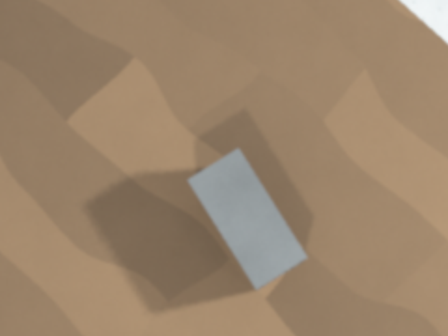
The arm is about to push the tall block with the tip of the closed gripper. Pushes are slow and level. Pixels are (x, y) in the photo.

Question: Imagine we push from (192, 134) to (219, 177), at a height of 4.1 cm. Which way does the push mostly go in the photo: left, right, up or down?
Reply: down

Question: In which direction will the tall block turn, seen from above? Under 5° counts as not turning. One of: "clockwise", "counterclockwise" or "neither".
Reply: neither
